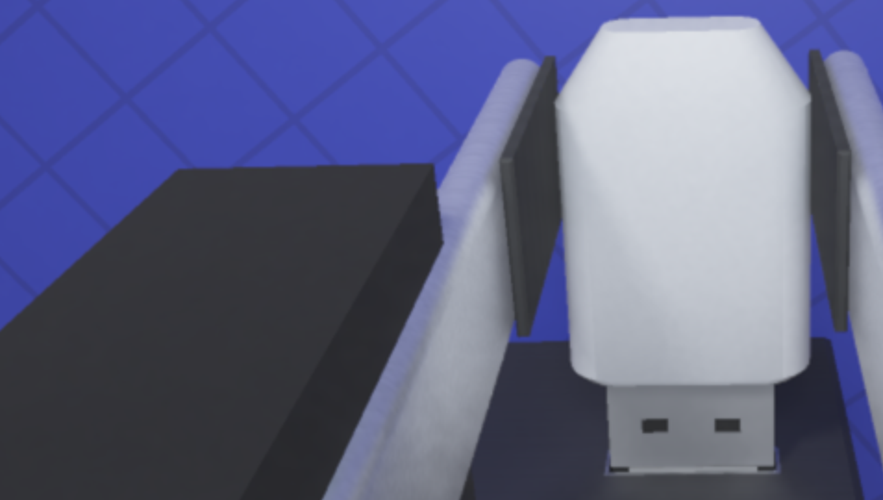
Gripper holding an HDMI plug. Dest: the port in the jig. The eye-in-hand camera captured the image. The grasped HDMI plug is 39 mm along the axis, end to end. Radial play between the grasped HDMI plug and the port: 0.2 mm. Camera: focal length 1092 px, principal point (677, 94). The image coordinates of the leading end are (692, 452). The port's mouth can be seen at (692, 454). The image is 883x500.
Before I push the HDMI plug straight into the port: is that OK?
Yes. It's lined up and straight, so slide it straight in.
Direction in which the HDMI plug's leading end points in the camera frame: [0.03, 0.96, 0.29]
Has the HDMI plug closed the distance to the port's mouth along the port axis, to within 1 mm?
Yes
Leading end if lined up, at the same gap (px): (692, 452)
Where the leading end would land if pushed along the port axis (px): (692, 454)
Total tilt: 0°
